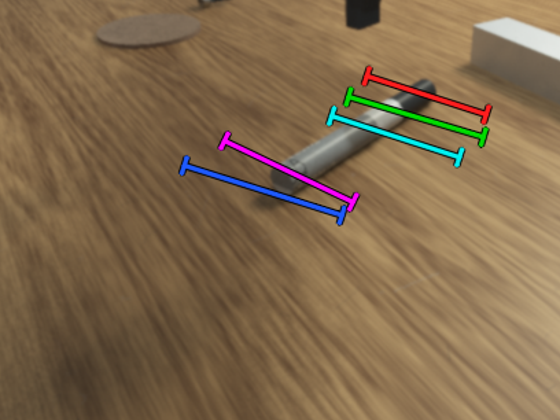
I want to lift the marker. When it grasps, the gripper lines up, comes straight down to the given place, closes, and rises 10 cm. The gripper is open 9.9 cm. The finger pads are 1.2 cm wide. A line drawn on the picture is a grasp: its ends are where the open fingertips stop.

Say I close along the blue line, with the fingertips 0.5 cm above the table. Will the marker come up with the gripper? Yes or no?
No
